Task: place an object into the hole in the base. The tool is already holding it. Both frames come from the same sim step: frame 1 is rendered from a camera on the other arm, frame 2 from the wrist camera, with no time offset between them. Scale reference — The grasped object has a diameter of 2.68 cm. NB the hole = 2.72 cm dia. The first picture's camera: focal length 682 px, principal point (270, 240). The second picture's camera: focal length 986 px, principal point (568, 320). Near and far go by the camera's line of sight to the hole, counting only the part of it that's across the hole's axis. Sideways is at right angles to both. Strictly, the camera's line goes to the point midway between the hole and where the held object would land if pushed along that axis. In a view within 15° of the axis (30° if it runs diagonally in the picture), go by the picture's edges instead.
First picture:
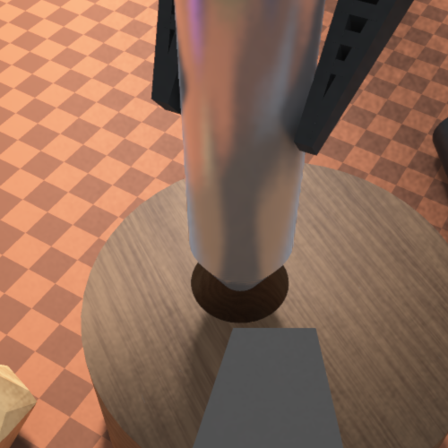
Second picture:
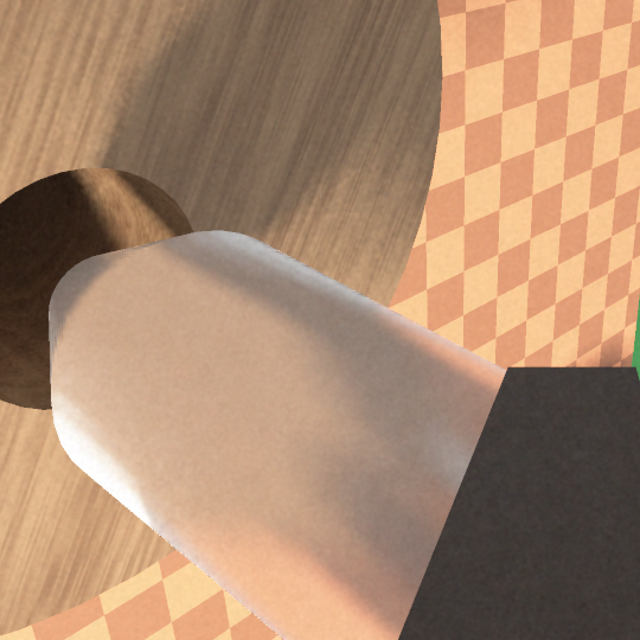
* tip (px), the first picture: (240, 274)
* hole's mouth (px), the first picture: (240, 281)
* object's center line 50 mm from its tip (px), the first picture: (245, 138)
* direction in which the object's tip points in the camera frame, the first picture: [-0.06, 0.63, 0.78]
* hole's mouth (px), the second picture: (84, 292)
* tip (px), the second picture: (101, 303)
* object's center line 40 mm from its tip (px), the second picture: (360, 475)
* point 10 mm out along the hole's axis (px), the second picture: (137, 327)
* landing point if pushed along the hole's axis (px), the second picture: (85, 292)
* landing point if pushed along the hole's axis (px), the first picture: (240, 281)
